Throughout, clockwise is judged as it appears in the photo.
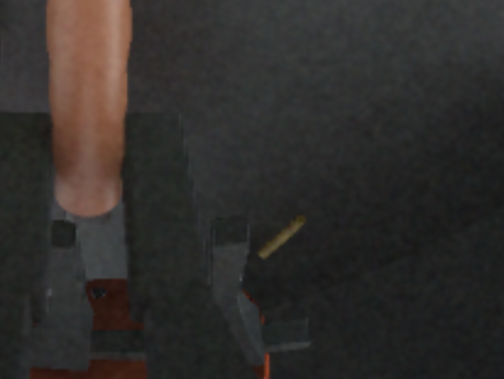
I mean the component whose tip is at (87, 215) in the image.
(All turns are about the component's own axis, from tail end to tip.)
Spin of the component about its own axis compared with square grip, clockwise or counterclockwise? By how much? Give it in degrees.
9° clockwise
